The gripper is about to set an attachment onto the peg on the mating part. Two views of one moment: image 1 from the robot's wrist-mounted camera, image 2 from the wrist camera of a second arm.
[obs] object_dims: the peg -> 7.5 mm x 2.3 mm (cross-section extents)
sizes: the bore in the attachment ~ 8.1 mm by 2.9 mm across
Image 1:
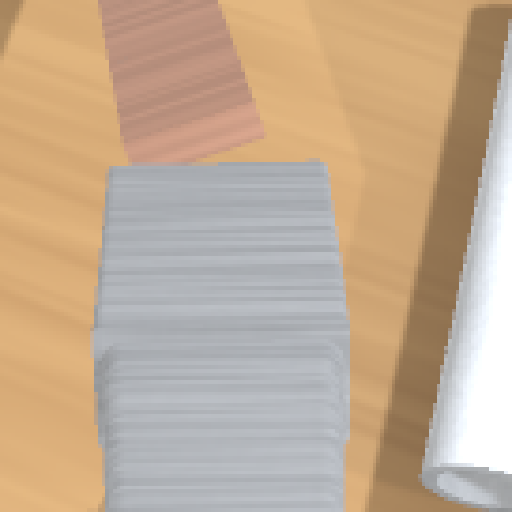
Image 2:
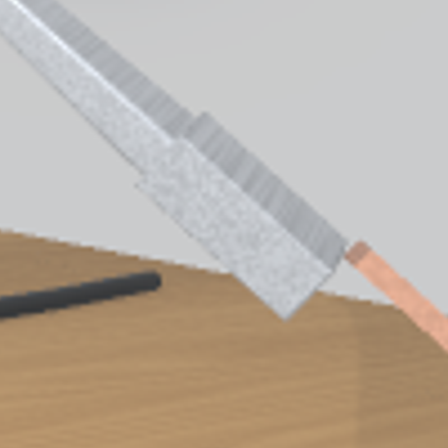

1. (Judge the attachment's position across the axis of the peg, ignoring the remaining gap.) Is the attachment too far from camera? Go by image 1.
Yes
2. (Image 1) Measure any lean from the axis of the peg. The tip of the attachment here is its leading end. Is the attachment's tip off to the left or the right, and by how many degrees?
The right, 6°
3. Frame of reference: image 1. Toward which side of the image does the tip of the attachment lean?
Right
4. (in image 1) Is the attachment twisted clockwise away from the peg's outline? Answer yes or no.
Yes
